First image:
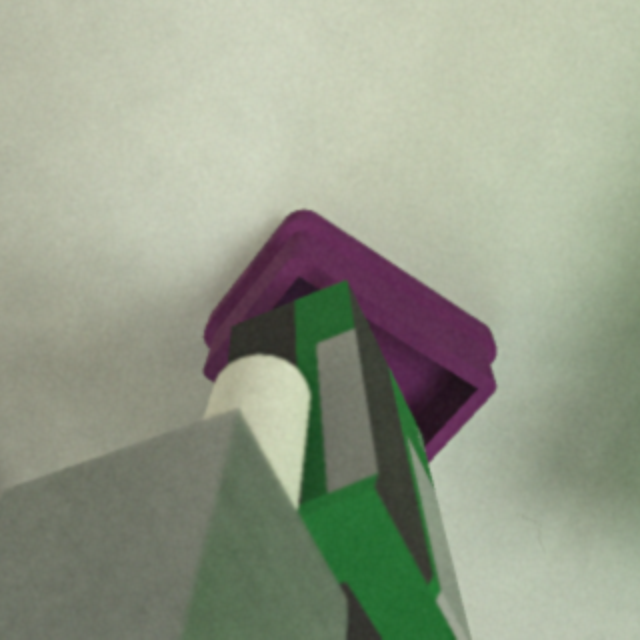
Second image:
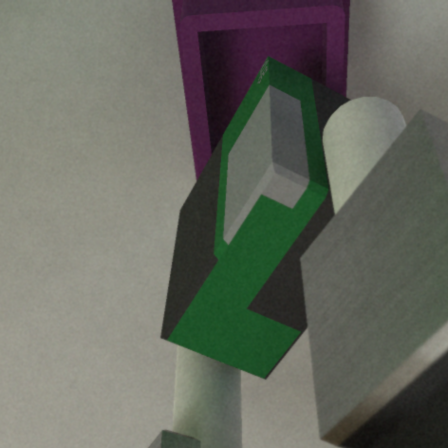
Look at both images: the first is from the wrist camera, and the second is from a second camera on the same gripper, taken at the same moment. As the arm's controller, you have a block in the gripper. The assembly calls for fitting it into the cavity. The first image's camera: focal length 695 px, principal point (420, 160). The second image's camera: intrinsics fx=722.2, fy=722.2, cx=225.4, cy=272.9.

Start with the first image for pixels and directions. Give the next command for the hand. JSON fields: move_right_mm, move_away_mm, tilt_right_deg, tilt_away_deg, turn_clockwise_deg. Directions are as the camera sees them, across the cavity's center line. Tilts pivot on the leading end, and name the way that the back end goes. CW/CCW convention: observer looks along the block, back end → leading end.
{"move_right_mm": 3.5, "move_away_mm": 3.0, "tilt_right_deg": -6, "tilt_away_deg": -4, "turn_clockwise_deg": -32}

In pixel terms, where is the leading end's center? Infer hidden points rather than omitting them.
(332, 380)

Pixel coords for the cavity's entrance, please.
(353, 379)

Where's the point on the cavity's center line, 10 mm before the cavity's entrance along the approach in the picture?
(353, 419)

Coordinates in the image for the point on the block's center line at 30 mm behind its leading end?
(349, 543)

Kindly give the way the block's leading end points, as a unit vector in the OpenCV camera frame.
[-0.18, -0.39, 0.90]

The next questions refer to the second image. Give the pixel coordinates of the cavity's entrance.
(266, 124)

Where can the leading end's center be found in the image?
(265, 158)

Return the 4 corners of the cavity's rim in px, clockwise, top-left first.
(197, 31), (327, 22), (324, 201), (217, 206)

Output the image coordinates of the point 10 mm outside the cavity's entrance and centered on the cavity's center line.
(268, 155)

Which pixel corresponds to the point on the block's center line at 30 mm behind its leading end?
(267, 252)

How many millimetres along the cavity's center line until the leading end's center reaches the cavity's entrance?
4.3 mm

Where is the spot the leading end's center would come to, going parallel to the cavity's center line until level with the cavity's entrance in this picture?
(265, 145)

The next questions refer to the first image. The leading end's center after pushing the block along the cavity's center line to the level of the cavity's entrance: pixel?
(333, 364)
